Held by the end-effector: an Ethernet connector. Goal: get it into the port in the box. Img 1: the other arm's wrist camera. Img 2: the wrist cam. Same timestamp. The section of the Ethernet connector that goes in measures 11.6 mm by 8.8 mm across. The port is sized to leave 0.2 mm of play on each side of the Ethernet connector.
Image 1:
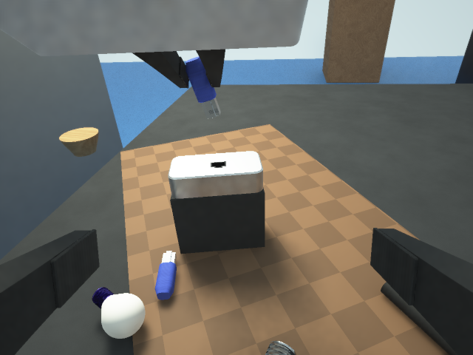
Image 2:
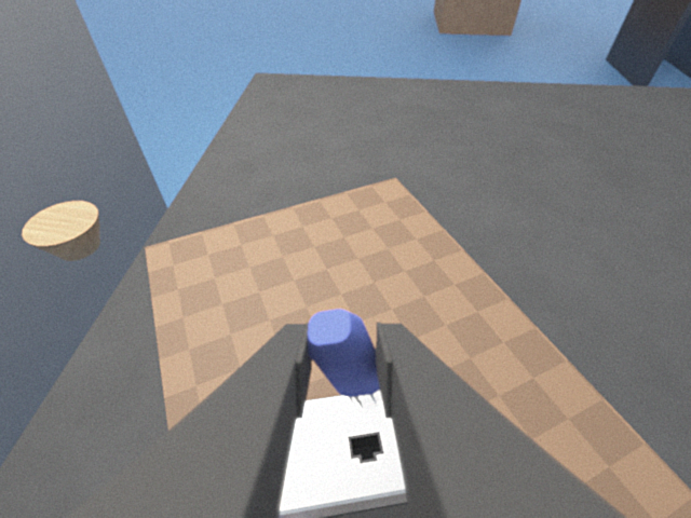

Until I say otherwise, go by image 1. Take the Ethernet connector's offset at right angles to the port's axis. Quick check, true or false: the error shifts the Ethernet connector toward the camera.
False
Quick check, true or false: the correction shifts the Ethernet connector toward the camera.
True
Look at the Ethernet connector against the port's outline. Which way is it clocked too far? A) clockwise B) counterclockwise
A
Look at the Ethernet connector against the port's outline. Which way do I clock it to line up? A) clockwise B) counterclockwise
B
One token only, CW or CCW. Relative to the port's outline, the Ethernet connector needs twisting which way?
CCW
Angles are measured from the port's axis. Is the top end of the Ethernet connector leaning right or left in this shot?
Left.
